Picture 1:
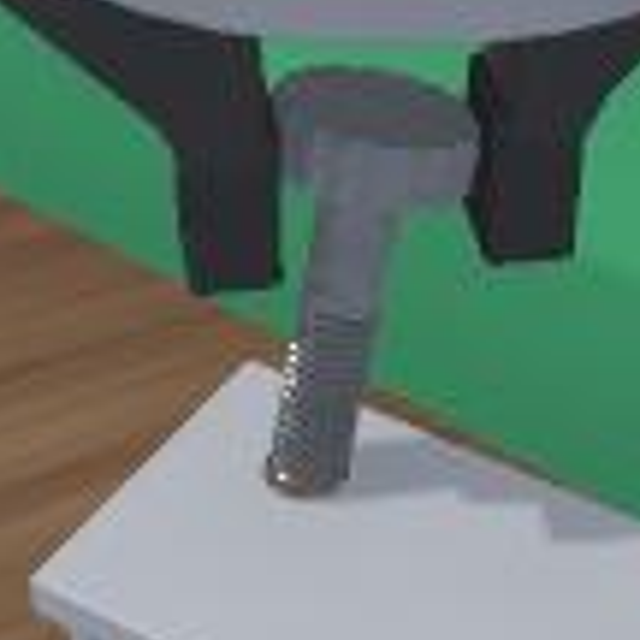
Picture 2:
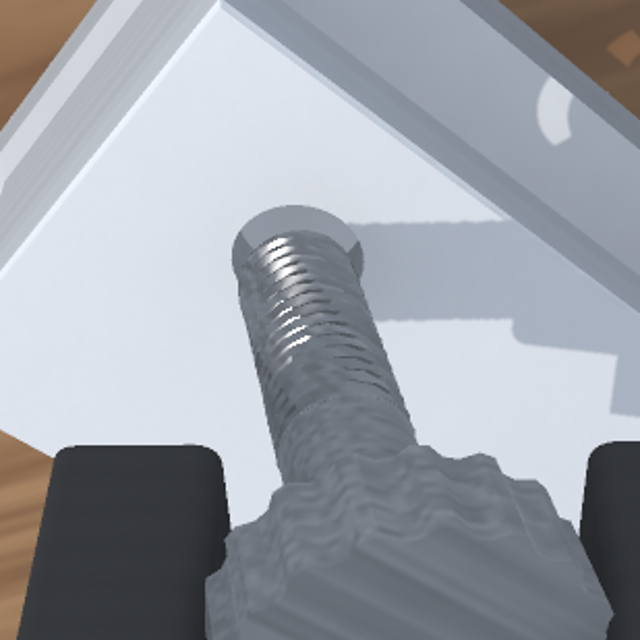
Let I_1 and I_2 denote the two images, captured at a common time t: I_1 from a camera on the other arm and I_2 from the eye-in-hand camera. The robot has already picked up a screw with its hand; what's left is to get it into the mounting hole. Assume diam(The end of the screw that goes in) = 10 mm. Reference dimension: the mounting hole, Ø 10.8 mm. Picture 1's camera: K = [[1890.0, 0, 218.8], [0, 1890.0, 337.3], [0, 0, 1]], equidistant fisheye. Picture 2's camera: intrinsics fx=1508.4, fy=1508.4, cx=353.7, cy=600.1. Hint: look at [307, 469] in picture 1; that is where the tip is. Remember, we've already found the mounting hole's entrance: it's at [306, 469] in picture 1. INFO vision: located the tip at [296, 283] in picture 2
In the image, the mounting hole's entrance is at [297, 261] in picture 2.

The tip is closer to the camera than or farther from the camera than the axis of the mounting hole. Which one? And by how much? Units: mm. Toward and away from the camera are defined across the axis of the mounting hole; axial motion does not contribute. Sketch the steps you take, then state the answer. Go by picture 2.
Picture 2: tip at [296, 283], mounting hole at [297, 261]
Picture 1: tip at [307, 469], mounting hole at [306, 469]
Let g be the gap along the axis, d the offset away from picture 2's camera, and s the offset to the right in picture 2
s ≈ 0.1 mm
In picture 2 it looks 1.8 mm out along the axis: 0.6 g + 0.8 d = 1.8
In picture 1 it looks 0.1 mm out along the axis: 0.72 g - 0.69 d + 0.03 s = 0.1
Solving: g = 1.3 mm, d = 1.3 mm
Final answer: 1.3 mm farther
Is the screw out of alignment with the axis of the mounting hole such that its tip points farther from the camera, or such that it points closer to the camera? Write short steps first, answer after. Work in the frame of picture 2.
Tip at [296, 283]
30 mm back along its center line: [360, 499]
If it were straight, that would be at [278, 556]
The difference has a component of 52.4 px closer to the camera
At about 10.05 px/mm, that's 52.4 / 10.05 = 5.2 mm
Its back end leans asin(5.2 / 30) = 10° that way, so its tip points farther from the camera
Final answer: farther
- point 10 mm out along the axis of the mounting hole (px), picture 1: [306, 410]
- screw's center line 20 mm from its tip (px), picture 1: [335, 329]
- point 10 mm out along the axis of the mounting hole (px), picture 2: [292, 340]
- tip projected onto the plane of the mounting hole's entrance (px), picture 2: [297, 273]
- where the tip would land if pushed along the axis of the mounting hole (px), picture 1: [307, 476]
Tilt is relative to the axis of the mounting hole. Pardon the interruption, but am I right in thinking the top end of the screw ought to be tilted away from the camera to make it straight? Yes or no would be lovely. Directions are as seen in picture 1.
No
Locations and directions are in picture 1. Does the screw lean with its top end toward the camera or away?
away
